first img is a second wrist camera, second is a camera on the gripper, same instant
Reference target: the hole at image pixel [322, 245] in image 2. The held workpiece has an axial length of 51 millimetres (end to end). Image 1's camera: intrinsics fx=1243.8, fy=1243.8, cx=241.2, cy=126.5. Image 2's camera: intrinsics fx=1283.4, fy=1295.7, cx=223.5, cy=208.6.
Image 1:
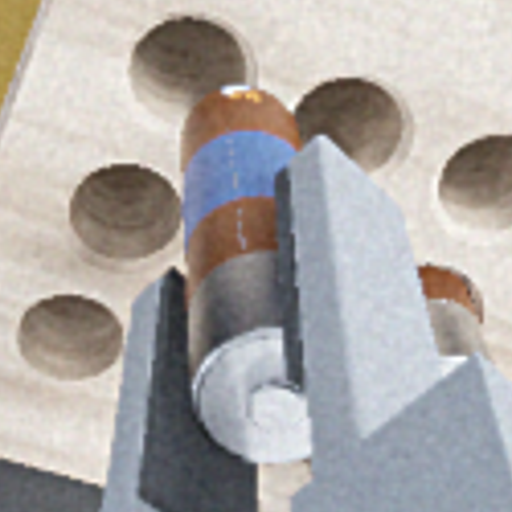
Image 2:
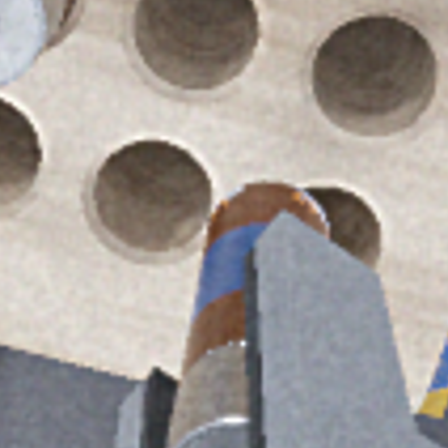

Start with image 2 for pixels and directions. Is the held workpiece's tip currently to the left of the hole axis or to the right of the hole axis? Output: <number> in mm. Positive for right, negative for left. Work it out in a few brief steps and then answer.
Tip at (267, 235), hole at (322, 245)
Gap along the axis ≈ 7.0 mm
Pushed straight in, it lands at (269, 212)
Its miss has a component of 54.0 px left
Scale that way ≈ 8.15 px/mm
Offset = 54.0 / 8.15 = 6.6 mm
=> -6.6
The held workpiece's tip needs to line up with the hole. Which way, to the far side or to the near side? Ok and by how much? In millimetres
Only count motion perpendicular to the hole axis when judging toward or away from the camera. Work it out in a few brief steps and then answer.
Image 2: tip at (267, 235), hole at (322, 245)
Image 1: tip at (239, 139), hole at (187, 77)
Let g be the gap along the axis, d the offset away from image 2's camera, and s the offset to the right in image 2
s ≈ -6.6 mm
In image 2 it looks -1.4 mm out along the axis: 0.41 g + 0.91 d + 0.05 s = -1.4
In image 1 it looks 7.6 mm out along the axis: 0.42 g - 0.9 d - 0.12 s = 7.6
Solving: g = 7.0 mm, d = -4.3 mm
=> Far side, 4.3 mm
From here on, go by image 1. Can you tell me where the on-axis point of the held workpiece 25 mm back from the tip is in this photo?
(254, 246)
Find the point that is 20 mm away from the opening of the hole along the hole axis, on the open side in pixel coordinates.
(189, 153)
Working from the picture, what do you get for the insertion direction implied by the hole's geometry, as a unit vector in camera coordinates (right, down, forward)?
[-0.05, -0.45, 0.89]
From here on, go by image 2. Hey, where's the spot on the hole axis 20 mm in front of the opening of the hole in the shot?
(326, 320)
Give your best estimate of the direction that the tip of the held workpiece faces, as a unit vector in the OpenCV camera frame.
[0.07, -0.40, 0.91]
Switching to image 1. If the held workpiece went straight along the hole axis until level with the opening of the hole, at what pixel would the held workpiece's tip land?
(236, 113)
